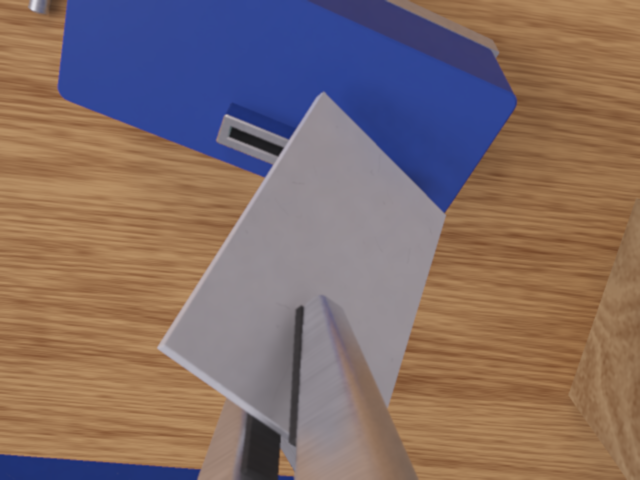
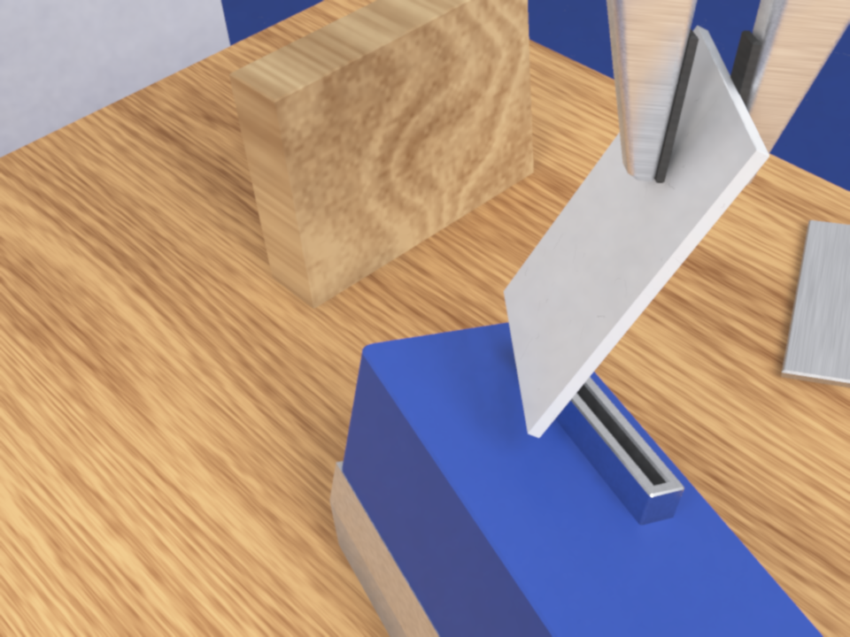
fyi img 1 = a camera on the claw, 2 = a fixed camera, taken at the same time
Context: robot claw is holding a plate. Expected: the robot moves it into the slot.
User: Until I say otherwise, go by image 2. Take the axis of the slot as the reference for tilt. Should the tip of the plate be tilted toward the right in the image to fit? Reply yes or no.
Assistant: yes
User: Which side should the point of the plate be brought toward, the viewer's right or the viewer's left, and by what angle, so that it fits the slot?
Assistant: The viewer's right, 19°
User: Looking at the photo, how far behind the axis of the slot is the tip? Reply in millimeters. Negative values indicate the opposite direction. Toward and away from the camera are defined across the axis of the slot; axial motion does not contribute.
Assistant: 5.1
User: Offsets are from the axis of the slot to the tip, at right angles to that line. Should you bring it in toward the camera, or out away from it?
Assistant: In toward the camera
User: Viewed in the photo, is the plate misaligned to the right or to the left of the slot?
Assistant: Left
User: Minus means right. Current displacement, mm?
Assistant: 21.3 mm
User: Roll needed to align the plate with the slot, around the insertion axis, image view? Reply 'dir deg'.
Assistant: ccw 21
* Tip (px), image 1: [384, 158]
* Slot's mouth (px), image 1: [312, 165]
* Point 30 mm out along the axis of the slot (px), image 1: [302, 222]
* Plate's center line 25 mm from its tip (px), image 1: [358, 217]
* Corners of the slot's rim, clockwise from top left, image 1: [231, 127], [394, 192], [388, 201], [228, 137]
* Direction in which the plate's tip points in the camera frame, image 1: [0.35, -0.71, 0.62]
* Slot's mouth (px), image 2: [599, 408]
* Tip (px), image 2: [519, 360]
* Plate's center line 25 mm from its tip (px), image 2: [576, 287]
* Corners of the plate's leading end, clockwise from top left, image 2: [503, 291], [513, 296], [538, 438], [527, 434]
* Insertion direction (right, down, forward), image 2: [-0.16, 0.81, 0.57]
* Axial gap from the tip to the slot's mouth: 3.6 mm
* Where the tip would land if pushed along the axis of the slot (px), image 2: [516, 372]
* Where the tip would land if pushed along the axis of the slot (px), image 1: [384, 152]
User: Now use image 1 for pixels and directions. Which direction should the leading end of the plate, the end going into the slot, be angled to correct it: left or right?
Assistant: left
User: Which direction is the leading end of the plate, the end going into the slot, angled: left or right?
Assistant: right
